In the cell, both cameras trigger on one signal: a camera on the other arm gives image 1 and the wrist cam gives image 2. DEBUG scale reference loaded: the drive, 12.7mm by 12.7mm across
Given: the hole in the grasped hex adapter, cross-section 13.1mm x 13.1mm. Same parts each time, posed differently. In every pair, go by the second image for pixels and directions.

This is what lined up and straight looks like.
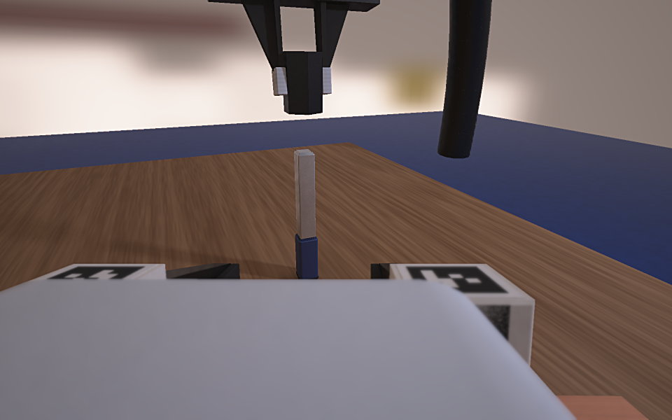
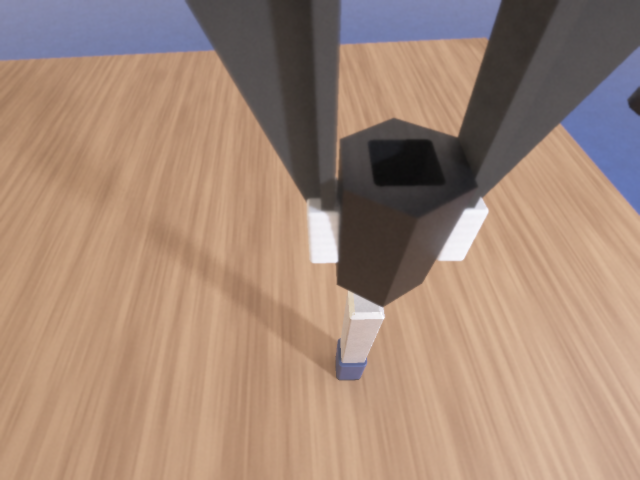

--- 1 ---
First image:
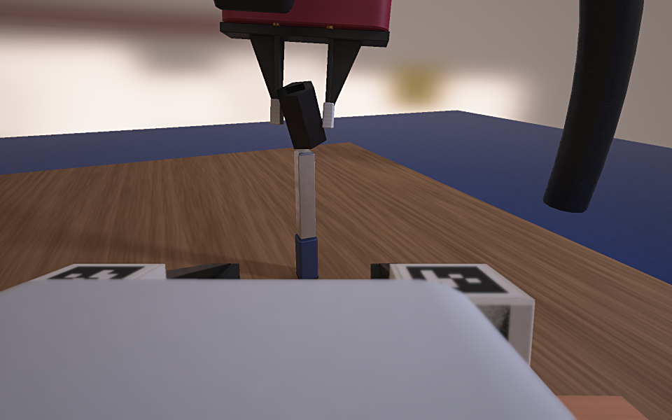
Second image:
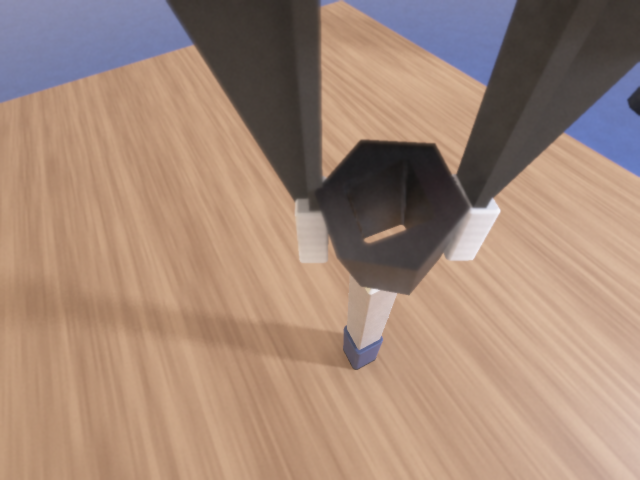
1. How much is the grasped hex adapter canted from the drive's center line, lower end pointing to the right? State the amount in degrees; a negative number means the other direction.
+5

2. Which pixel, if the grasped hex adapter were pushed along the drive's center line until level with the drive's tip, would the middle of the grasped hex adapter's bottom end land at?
[387, 262]

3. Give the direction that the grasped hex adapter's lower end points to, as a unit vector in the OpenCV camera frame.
[0.22, 0.28, 0.93]

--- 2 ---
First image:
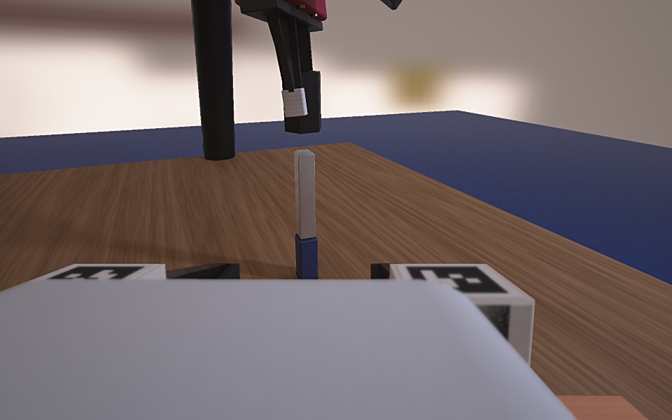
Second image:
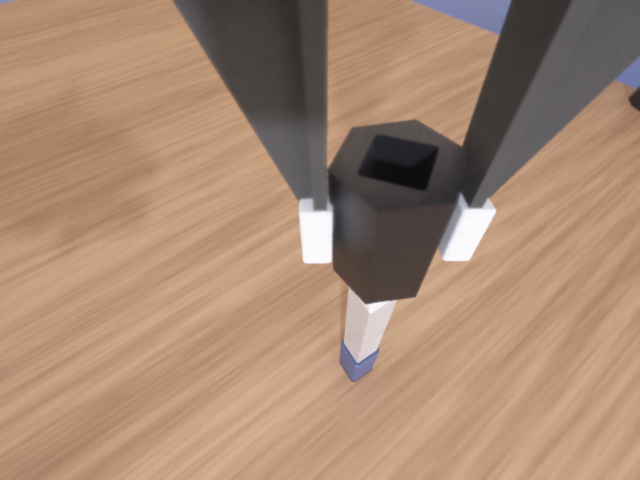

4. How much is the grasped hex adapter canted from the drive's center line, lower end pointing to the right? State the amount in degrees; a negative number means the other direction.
+2

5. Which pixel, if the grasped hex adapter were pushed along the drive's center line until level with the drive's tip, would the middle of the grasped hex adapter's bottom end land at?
[374, 286]

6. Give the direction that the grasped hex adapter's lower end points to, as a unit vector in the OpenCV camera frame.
[0.06, 0.58, 0.81]
